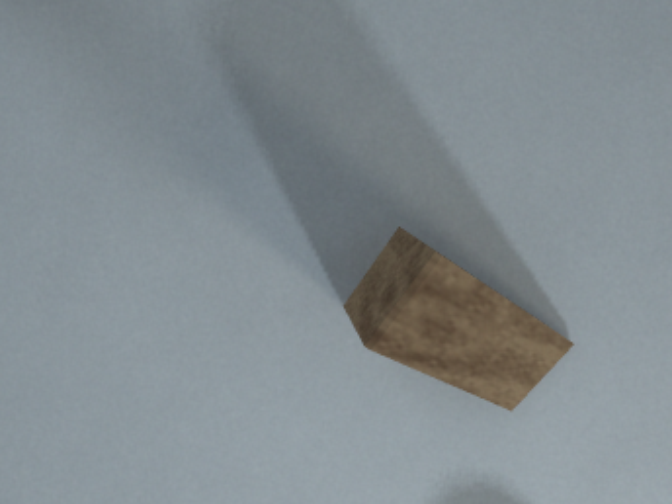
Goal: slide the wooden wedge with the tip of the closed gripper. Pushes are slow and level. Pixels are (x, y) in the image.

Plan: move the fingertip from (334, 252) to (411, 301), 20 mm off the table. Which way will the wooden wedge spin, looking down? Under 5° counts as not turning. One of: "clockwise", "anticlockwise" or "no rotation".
no rotation
